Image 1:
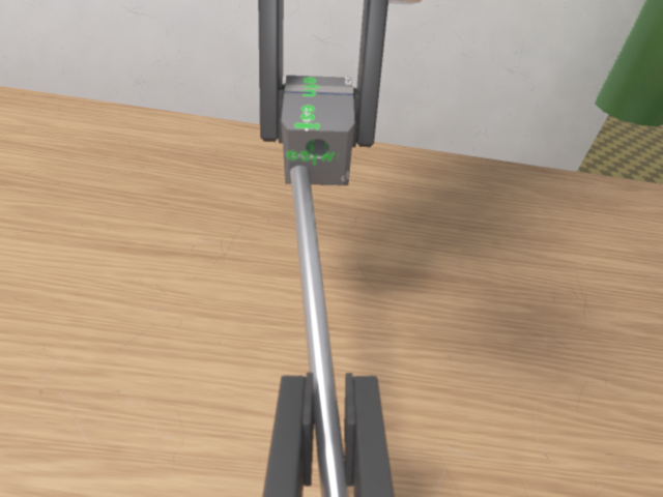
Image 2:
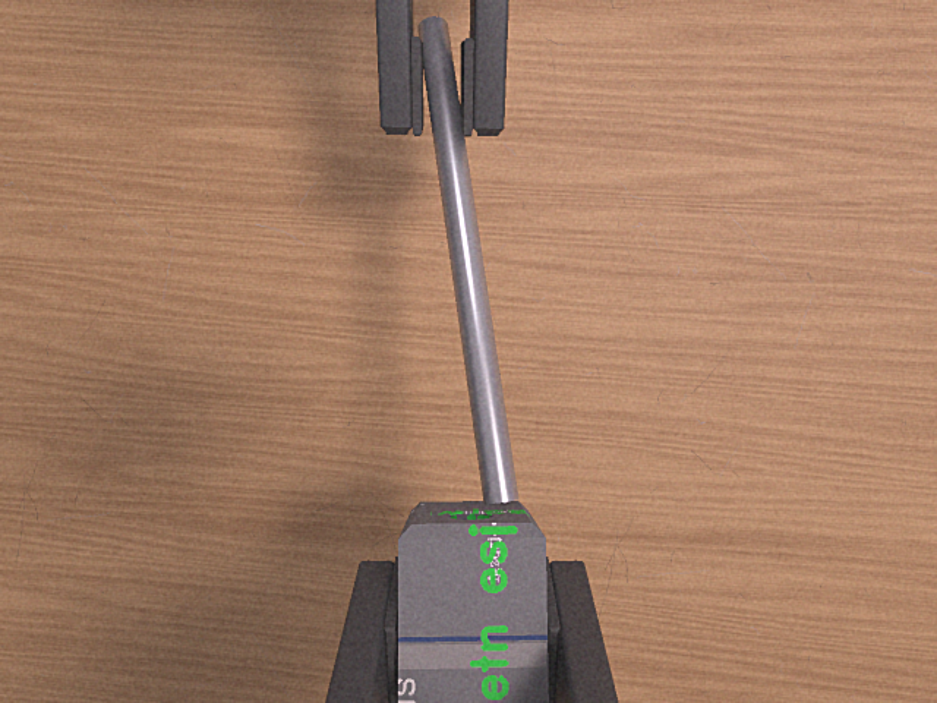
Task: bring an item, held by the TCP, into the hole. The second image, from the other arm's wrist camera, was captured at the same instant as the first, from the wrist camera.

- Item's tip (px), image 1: [299, 171]
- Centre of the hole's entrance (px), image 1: [317, 148]
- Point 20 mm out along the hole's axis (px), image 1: [316, 189]
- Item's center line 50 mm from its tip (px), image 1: [313, 296]
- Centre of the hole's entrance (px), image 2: [470, 515]
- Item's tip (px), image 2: [501, 502]
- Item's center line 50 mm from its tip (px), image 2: [467, 264]
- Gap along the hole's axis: 1 mm
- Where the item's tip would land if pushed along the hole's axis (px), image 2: [501, 506]
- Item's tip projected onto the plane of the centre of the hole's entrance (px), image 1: [299, 170]
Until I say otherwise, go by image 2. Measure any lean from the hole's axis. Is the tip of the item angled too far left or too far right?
Too far right
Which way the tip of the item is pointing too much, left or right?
It points too much to the right.
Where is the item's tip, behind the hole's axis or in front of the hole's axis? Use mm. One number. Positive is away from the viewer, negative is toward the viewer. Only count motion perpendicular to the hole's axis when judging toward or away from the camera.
11
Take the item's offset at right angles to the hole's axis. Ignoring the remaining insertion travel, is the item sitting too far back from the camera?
Yes.
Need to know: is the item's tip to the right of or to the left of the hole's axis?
Right
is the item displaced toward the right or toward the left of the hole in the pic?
toward the right
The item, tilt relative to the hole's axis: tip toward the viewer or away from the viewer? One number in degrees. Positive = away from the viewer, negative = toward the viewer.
-7
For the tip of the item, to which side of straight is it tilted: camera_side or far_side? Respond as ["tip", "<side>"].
["tip", "camera_side"]
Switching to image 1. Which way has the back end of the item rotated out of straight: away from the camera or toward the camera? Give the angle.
Away from the camera, 7°
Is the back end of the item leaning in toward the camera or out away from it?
away
